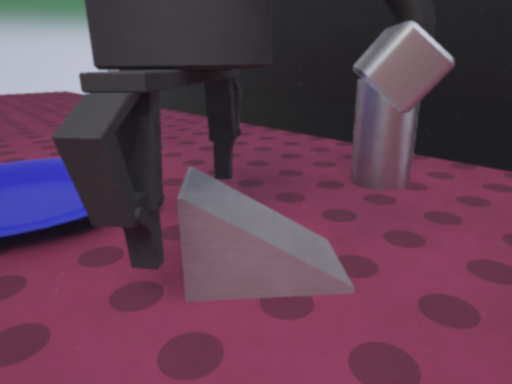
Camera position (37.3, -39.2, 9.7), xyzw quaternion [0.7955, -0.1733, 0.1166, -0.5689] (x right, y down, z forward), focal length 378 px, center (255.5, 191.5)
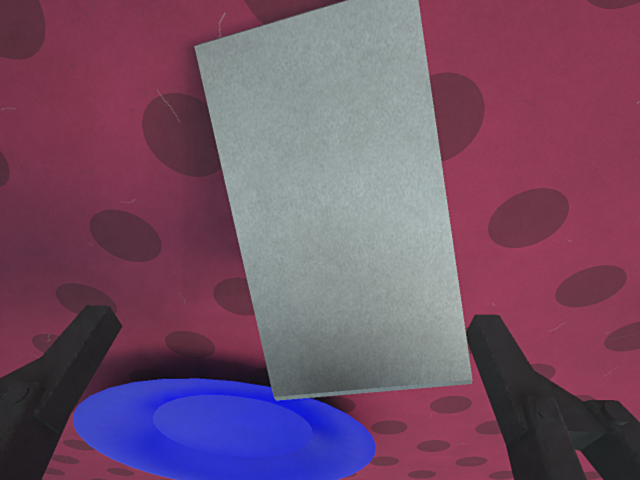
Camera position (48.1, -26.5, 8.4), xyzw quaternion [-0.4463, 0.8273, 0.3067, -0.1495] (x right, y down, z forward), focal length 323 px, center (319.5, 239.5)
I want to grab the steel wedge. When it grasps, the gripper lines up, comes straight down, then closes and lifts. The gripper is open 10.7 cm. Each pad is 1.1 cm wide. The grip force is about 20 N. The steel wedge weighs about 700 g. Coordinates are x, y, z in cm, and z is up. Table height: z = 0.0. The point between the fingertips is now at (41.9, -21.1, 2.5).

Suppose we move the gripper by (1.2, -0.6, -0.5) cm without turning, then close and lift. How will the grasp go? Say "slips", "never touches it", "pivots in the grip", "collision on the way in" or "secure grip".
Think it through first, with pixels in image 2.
Open fingertips: (100, 273) and (471, 281)
Their height above the table: 2.0 cm
Way in: clear.
The fingers overlap it by 2.7 cm from their tips.
Width at the pads: 4.7 cm
Once gripped, the pads press on it head-on.
Weight: about 700 g
Center of mass: (344, 231), 1.6 cm horizontally from the middle of where it's gripped
The pads can hold that.
Answer: secure grip
